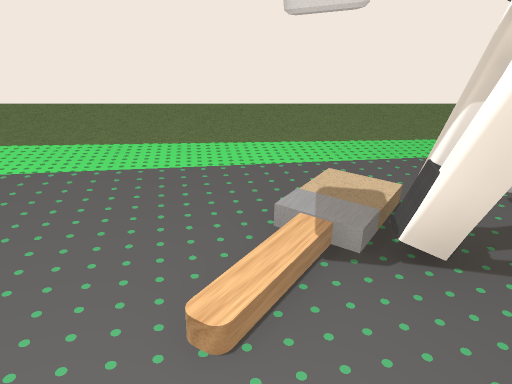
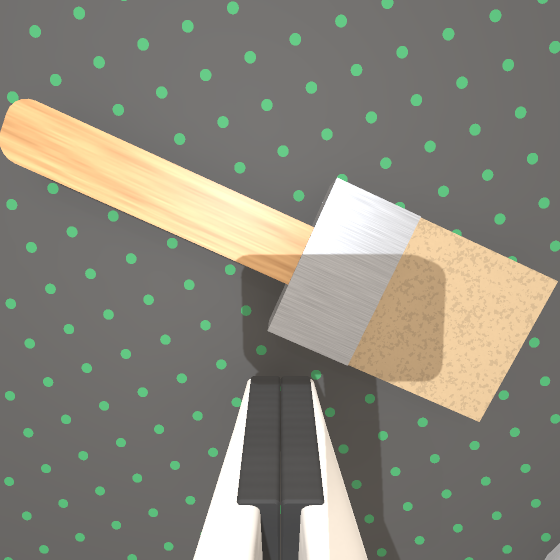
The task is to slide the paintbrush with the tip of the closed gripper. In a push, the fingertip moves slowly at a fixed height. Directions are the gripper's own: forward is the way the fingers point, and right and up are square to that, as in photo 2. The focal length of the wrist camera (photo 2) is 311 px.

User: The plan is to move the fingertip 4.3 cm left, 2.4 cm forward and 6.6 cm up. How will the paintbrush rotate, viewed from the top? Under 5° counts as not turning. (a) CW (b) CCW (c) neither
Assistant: a

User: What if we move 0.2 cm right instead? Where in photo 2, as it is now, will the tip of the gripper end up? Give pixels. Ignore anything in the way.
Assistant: (287, 406)
